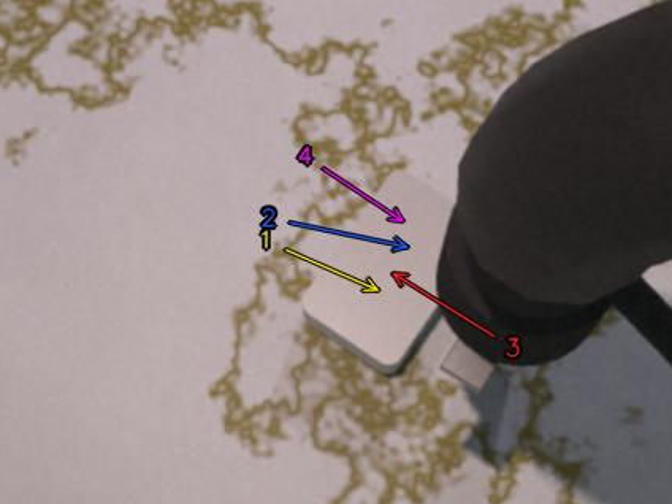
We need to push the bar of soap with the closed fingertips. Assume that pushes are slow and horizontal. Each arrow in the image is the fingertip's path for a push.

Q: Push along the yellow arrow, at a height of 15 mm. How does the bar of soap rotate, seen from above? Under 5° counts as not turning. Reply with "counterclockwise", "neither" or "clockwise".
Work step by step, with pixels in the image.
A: The push goes from (285, 249) to (377, 289).
In the image, it goes mostly right.
The center of mass is at (393, 271).
The push's line passes below the center of mass.
Pushing right, below the center of mass, turns it counterclockwise.
Answer: counterclockwise
